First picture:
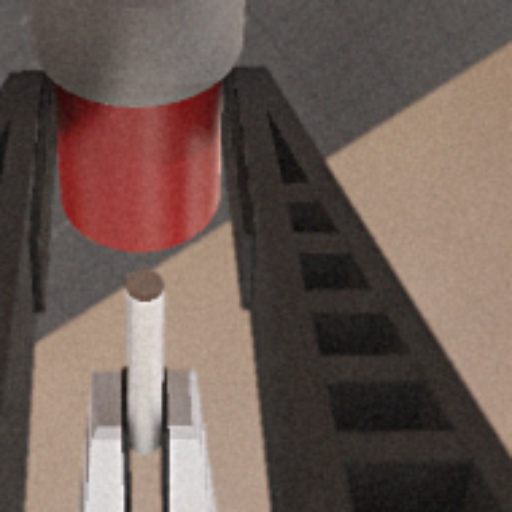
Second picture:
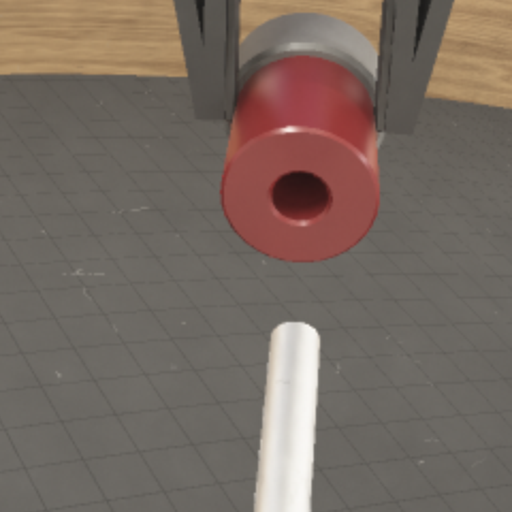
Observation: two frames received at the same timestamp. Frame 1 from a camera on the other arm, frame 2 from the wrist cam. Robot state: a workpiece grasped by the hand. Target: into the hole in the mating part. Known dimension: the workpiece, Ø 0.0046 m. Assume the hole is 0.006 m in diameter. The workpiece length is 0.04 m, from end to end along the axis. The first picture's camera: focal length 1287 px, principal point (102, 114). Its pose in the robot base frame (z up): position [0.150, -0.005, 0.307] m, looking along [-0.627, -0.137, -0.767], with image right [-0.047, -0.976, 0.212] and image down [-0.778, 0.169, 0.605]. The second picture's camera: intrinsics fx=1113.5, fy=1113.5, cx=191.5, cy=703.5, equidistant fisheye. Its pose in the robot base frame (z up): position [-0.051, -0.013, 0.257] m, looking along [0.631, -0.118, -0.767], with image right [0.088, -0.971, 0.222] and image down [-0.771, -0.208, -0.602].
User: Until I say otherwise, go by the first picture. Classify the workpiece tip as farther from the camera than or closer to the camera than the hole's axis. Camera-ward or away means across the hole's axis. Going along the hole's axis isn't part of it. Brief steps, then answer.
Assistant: The first picture: leading end at (145, 285), hole at (139, 194)
The second picture: leading end at (295, 339), hole at (299, 198)
Let g be the gap along the axis, d the offset away from the first picture's camera, and s the offset to the right in the first picture
s ≈ 0.4 mm
In the first picture it looks 10.8 mm out along the axis: 0.69 g - 0.73 d = 10.8
In the second picture it looks 13.3 mm out along the axis: 0.48 g + 0.88 d - 0.01 s = 13.3
Solving: g = 20.1 mm, d = 4.2 mm
Answer: farther

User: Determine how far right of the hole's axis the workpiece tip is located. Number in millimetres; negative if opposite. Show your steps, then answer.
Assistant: Leading end at (145, 285), hole at (139, 194)
Gap along the axis ≈ 20.1 mm
Pushed straight in, it lands at (143, 165)
Its miss has a component of 4.0 px right
Scale that way ≈ 9.39 px/mm
Offset = 4.0 / 9.39 = 0.4 mm
Answer: 0.4

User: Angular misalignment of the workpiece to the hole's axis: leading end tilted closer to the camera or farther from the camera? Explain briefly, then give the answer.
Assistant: Leading end at (145, 285)
30 mm back along its center line: (145, 406)
If it were straight, that would be at (146, 428)
The difference has a component of 21.3 px farther from the camera
At about 6.32 px/mm, that's 21.3 / 6.32 = 3.4 mm
Its tail end leans asin(3.4 / 30) = 7° that way, so its leading end points closer to the camera
Answer: closer
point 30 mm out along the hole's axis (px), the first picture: (142, 364)
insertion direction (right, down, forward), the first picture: [-0.03, -0.73, -0.68]
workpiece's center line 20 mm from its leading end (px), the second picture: (282, 504)
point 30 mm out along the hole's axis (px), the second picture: (288, 367)
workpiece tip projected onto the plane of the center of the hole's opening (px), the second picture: (301, 232)

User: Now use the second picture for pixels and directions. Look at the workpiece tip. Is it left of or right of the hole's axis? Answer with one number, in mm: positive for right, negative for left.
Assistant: 0.4
